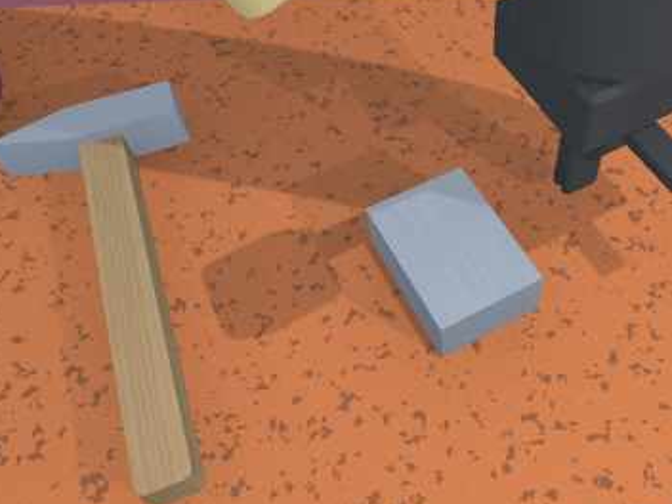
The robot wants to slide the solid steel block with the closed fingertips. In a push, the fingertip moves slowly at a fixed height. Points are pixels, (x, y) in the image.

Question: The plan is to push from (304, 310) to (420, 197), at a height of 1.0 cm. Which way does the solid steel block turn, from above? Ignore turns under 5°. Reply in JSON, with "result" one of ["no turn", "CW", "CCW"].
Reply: {"result": "CW"}
